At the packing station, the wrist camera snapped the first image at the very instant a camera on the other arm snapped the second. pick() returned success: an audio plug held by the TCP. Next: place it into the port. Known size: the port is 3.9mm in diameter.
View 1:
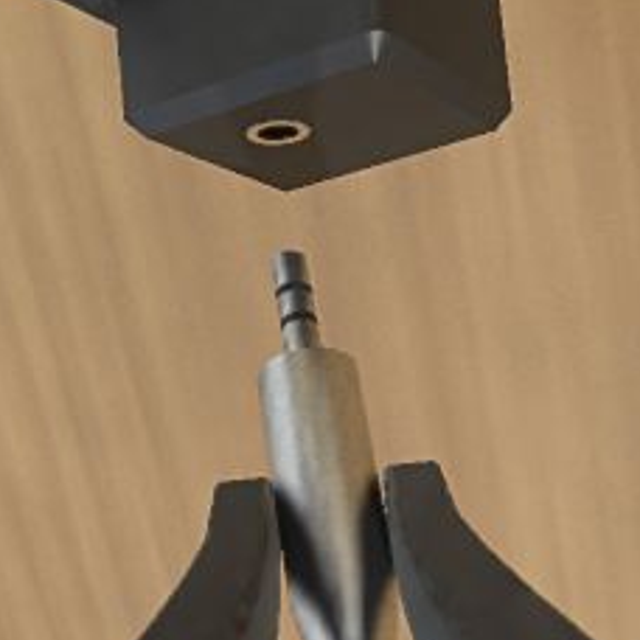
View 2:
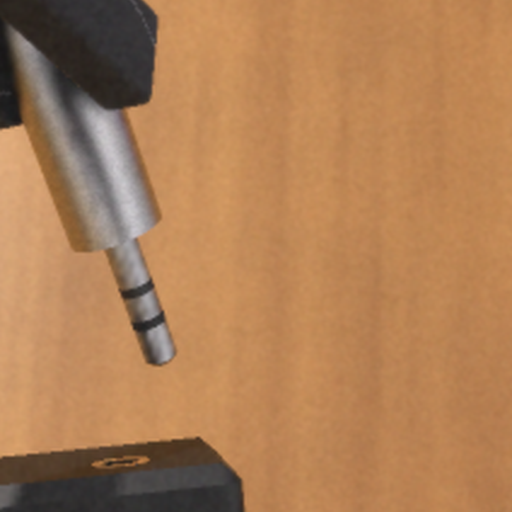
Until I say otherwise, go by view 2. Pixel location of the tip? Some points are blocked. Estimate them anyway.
[162, 360]
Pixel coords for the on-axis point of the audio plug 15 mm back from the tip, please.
[112, 221]
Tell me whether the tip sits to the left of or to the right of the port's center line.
Right
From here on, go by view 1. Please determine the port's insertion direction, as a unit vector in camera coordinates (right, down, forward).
[-0.11, -0.99, 0.11]
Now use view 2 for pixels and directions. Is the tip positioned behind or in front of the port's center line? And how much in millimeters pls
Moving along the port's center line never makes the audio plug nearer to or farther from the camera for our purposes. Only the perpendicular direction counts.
8 mm behind
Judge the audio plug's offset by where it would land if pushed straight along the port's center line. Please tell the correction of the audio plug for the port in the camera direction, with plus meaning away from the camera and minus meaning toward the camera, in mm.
-8 mm
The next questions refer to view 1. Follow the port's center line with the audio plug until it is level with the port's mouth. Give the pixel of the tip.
[279, 169]
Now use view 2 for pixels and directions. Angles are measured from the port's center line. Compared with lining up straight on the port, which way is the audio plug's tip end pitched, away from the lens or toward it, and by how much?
Away from the lens, 18°
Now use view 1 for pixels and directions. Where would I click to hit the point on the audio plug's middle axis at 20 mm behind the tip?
[317, 431]
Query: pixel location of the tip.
[288, 257]
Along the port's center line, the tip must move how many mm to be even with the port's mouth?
9 mm
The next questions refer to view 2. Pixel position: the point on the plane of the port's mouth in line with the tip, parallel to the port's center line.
[171, 446]
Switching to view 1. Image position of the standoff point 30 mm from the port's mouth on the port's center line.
[309, 457]
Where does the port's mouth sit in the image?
[278, 132]
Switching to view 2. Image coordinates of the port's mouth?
[120, 462]
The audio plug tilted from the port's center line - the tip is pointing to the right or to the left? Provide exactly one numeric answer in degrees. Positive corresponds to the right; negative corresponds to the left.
14
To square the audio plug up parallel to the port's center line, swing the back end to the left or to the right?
Right
